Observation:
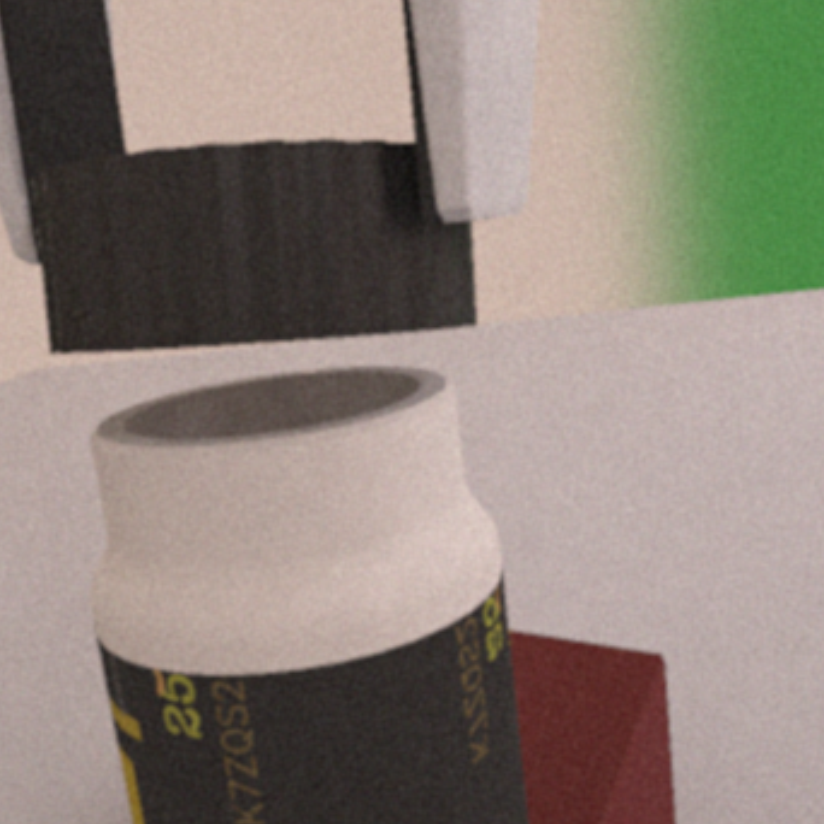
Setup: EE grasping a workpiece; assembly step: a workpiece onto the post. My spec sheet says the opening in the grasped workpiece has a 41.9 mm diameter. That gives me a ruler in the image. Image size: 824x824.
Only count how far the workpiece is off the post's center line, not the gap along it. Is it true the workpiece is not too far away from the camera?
Yes

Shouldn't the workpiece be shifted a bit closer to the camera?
No

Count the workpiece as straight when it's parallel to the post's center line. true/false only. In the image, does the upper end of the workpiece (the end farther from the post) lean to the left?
false

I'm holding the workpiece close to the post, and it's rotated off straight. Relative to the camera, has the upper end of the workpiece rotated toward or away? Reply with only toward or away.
away
